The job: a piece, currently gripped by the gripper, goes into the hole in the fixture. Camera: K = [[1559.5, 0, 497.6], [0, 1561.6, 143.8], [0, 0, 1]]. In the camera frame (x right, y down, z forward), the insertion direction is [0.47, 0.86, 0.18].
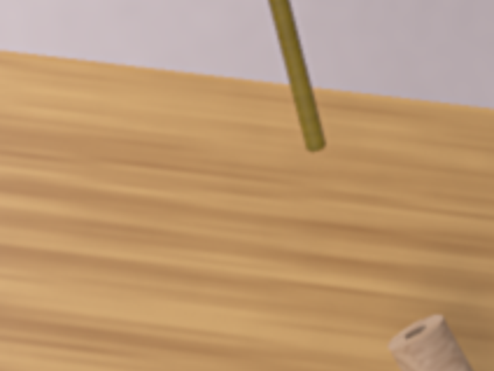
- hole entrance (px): [415, 332]
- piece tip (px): [317, 149]
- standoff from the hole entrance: 0.0423 m
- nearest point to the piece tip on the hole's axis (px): [312, 149]
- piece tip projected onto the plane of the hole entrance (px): [421, 333]
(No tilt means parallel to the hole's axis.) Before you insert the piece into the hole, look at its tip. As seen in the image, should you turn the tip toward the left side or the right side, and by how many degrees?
The right side, 14 degrees
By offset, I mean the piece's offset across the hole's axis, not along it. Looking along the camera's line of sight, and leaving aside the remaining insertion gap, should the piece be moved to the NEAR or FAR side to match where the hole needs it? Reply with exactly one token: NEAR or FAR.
FAR
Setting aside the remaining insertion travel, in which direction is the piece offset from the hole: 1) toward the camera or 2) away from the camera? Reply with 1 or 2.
1
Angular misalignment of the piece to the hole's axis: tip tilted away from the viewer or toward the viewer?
away
